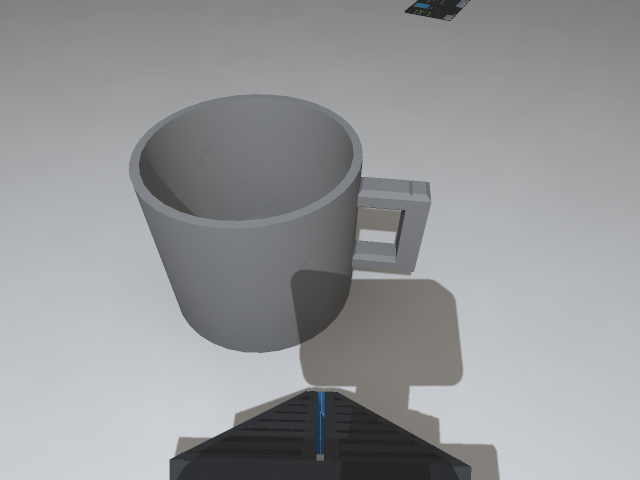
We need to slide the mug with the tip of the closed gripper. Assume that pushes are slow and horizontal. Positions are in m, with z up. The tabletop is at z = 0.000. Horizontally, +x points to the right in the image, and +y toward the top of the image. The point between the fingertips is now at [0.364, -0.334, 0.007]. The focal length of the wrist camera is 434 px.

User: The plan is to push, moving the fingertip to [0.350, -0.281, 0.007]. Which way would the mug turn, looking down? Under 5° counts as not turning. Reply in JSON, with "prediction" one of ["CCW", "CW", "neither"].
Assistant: {"prediction": "neither"}
